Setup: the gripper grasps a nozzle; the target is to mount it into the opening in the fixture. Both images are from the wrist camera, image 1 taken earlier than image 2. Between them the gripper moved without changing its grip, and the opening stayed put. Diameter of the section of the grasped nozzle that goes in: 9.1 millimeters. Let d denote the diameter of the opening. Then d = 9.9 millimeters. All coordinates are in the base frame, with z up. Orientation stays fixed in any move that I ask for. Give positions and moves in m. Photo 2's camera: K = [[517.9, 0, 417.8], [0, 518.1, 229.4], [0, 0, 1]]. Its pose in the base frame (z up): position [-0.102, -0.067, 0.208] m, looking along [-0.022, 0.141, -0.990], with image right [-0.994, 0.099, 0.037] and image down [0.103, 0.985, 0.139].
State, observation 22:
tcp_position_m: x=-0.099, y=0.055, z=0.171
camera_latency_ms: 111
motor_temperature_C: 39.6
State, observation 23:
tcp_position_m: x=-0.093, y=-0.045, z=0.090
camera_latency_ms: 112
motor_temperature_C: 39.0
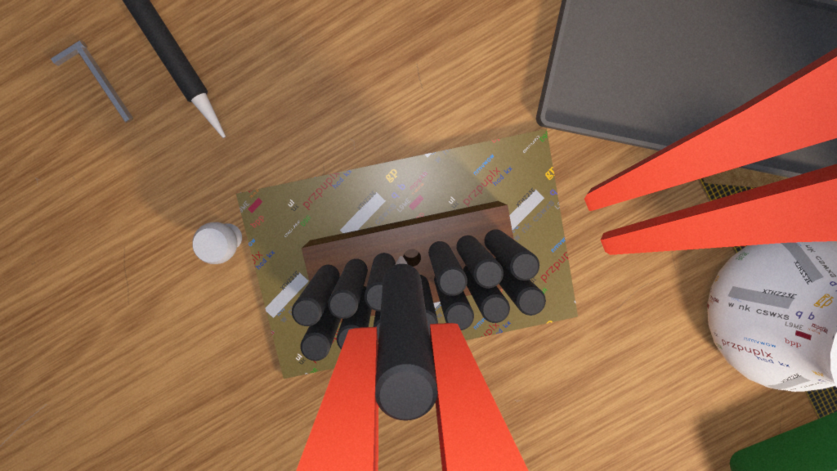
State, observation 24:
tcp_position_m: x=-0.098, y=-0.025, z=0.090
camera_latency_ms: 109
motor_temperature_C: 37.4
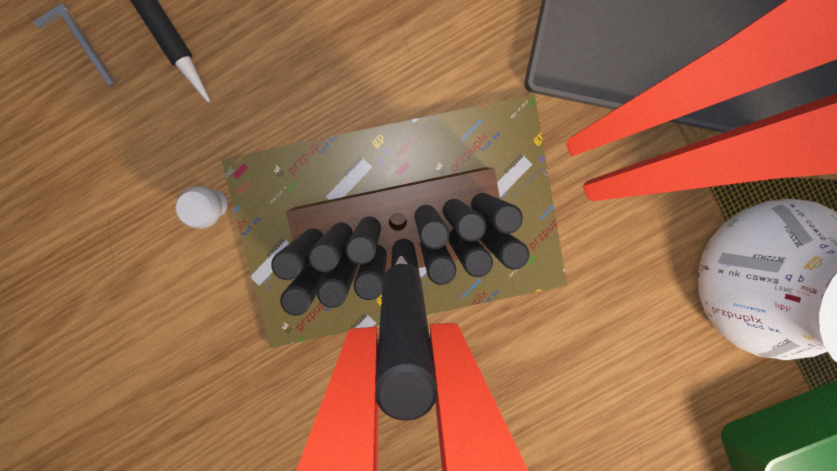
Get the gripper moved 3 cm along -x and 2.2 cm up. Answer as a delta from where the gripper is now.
x=-0.030, y=0.000, z=0.022

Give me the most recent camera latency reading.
109 ms

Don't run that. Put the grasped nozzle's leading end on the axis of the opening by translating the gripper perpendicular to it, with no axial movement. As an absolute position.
x=-0.097, y=-0.028, z=0.090
